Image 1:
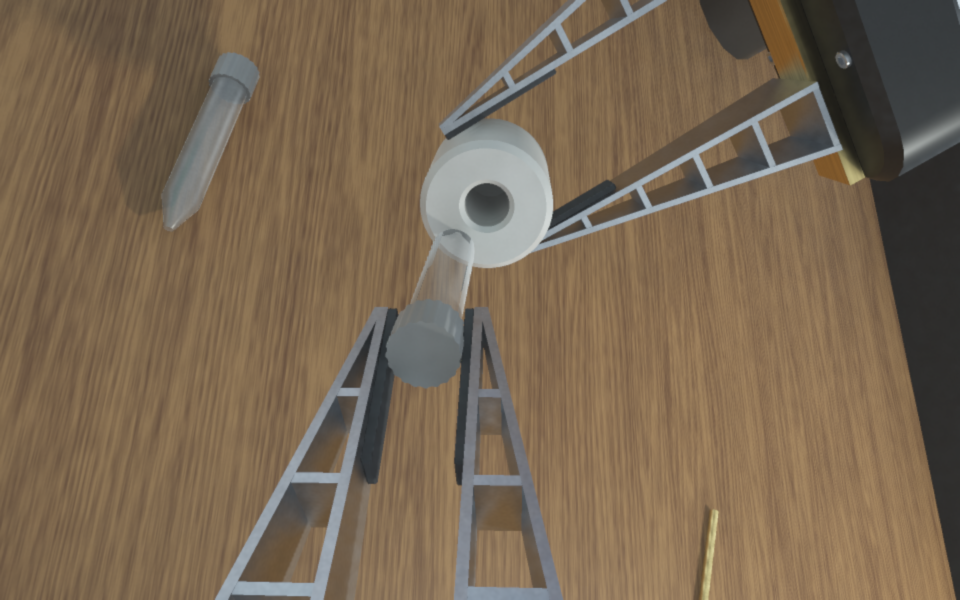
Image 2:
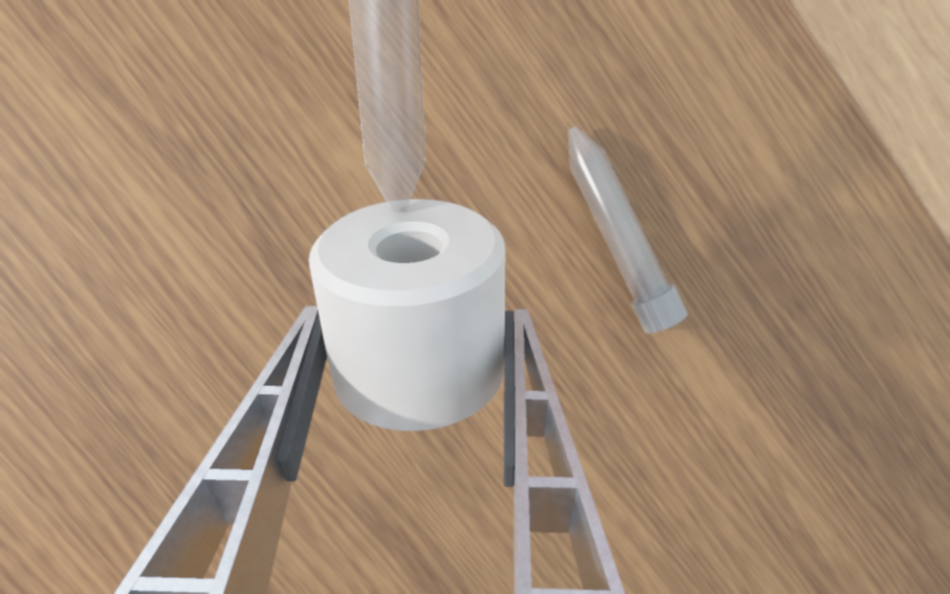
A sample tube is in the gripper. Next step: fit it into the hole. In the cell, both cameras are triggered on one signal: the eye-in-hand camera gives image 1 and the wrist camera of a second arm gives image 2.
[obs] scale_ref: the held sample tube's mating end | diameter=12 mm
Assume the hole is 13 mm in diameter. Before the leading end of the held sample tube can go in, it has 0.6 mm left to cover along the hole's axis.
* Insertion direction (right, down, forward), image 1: [0.05, -0.43, 0.90]
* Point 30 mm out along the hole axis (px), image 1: [482, 244]
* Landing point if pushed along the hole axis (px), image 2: [398, 212]
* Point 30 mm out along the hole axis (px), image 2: [394, 88]
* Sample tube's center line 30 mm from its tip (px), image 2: [388, 63]
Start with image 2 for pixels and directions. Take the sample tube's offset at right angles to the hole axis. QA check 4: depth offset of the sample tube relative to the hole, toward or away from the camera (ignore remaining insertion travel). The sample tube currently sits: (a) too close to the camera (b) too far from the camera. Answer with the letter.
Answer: b
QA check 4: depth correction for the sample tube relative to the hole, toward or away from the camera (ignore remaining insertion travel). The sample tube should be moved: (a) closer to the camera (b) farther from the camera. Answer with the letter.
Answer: a
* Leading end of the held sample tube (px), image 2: [398, 209]
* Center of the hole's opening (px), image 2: [408, 241]
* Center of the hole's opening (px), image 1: [486, 206]
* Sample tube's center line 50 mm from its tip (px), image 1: [436, 310]
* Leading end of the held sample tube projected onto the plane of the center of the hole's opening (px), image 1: [457, 236]
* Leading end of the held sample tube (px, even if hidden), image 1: [457, 236]
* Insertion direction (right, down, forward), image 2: [0.02, 0.81, 0.58]
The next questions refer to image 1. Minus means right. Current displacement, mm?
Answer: 6.9 mm
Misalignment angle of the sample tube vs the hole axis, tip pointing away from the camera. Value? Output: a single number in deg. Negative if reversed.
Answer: 1
